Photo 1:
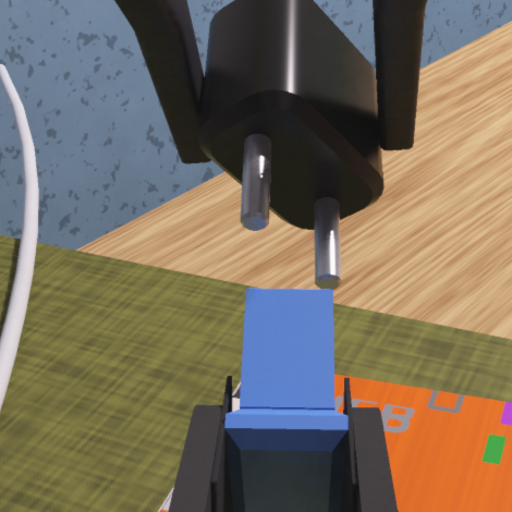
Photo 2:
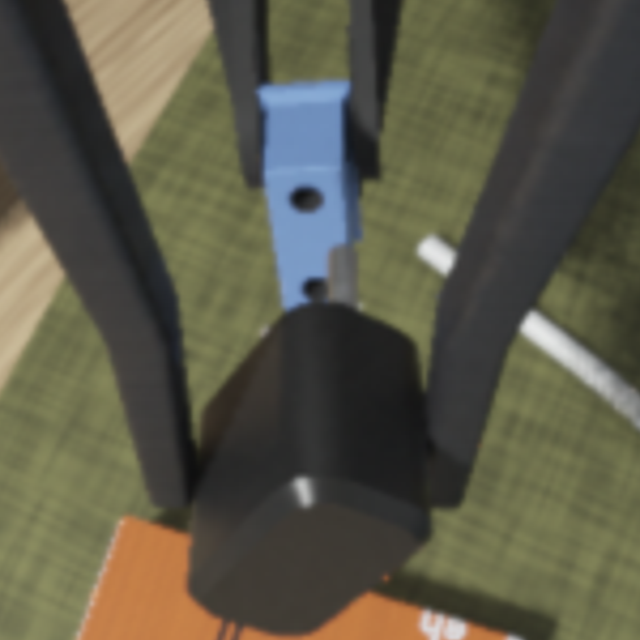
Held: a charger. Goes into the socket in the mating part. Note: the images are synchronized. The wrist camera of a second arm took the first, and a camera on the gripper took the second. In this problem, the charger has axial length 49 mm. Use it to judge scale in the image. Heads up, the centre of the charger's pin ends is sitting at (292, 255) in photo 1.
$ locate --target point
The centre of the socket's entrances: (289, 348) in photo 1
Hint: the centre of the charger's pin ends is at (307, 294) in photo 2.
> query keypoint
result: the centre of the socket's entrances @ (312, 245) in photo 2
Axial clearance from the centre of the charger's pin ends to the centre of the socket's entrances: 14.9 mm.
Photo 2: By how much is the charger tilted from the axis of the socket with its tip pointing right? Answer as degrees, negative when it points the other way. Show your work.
Tip at (307, 294)
30 mm back along its center line: (305, 451)
If it were straight, that would be at (303, 451)
The difference has a component of 2.1 px right
At about 7.68 px/mm, that's 2.1 / 7.68 = 0.3 mm
Its tail end leans asin(0.3 / 30) = 1° that way, so its tip points left
Final answer: -1
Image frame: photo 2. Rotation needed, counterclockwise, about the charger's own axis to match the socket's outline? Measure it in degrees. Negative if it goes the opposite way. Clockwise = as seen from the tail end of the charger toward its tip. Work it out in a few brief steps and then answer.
Across its tip, its midline runs from (295, 288) to (319, 299)
Matched to the socket, that would run from (293, 295) to (321, 293)
So it's rolled about 37° clockwise
Final answer: +37
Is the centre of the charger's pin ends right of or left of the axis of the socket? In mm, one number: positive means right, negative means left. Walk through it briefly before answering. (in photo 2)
Tip at (307, 294), socket at (312, 245)
Gap along the axis ≈ 14.9 mm
Pushed straight in, it lands at (308, 229)
Its miss has a component of 3.6 px left
Scale that way ≈ 6.32 px/mm
Offset = 3.6 / 6.32 = 0.6 mm
Final answer: -0.6
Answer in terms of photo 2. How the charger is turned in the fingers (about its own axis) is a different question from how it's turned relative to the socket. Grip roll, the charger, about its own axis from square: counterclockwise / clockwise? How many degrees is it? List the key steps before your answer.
Across its tip, its midline runs from (295, 288) to (319, 299)
Square in the fingers, that would run from (293, 294) to (321, 294)
So it's rolled about 31° clockwise
Final answer: Clockwise, 31°
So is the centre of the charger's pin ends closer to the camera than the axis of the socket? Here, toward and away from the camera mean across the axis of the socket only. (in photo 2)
Yes
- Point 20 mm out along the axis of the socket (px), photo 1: (292, 243)
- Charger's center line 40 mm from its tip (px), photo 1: (294, 82)
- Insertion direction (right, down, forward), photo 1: [-0.02, 0.75, -0.66]
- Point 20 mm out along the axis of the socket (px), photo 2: (310, 334)
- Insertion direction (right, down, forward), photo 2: [0.02, -0.81, 0.58]
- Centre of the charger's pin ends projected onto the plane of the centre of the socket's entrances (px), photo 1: (291, 336)
